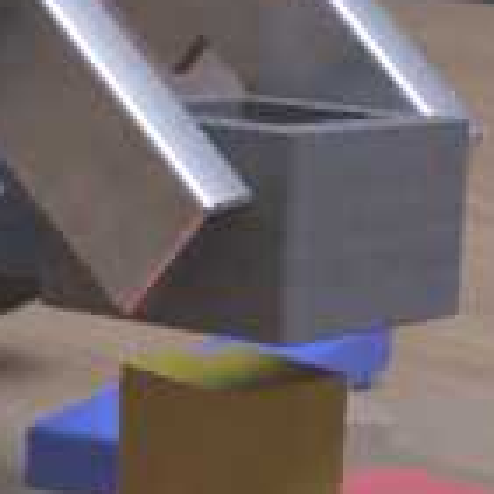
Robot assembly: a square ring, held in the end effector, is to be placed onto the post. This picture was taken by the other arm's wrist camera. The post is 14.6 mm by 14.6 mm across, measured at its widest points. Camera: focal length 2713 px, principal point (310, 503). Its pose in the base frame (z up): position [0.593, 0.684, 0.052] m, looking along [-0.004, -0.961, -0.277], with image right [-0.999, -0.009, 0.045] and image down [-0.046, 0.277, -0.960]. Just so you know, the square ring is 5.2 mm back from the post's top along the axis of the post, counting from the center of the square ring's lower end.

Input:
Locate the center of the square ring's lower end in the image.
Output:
(251, 310)
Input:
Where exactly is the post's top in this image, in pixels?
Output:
(233, 368)
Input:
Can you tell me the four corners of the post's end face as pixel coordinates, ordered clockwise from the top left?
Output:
(120, 362), (242, 343), (347, 375), (224, 395)
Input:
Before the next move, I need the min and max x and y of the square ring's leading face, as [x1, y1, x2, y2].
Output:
[32, 276, 463, 349]
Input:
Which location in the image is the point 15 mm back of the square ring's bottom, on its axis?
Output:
(259, 144)
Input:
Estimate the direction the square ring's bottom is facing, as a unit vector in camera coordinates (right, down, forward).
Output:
[-0.05, 0.97, 0.23]
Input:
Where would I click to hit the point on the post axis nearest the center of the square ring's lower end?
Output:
(236, 311)
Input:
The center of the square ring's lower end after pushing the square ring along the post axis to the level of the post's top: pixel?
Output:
(248, 366)
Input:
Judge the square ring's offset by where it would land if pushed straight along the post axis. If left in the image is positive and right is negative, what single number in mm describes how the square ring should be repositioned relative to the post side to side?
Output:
+1.4 mm
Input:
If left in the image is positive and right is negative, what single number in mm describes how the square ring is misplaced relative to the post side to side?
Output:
-1.4 mm
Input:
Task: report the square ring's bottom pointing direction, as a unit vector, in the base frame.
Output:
[0.01, 0.05, -1.00]
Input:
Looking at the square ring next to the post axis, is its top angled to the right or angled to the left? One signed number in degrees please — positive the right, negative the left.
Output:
0
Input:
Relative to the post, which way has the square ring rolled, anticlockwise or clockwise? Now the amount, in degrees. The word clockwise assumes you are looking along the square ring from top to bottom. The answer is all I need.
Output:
Anticlockwise, 12°
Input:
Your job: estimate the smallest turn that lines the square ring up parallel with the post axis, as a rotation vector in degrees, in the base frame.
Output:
[-3, 0, 0]
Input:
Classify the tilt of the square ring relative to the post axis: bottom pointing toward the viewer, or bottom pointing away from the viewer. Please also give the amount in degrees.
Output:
Toward, 3°
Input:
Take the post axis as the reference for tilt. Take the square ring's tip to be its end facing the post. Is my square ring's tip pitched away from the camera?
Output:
No.
